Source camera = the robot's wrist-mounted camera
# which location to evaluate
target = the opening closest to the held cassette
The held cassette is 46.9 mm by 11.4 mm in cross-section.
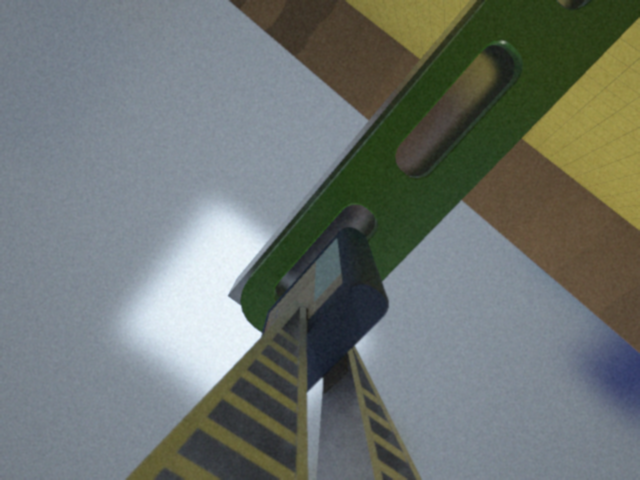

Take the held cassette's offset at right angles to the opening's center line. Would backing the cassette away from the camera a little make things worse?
Yes

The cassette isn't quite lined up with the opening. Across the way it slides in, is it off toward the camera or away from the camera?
away

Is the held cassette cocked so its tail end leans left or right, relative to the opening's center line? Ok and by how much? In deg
0°

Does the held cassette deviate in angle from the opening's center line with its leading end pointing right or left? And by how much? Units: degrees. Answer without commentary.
0°

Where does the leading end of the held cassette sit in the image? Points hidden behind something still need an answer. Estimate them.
(315, 280)

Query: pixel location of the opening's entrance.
(323, 260)

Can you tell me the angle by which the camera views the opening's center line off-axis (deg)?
21°

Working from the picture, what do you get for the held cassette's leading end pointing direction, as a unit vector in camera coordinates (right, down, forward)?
[0.01, -0.31, 0.95]

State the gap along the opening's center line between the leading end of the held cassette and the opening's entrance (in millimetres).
11.9 mm

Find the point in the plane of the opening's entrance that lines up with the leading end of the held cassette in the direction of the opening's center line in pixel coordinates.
(316, 267)
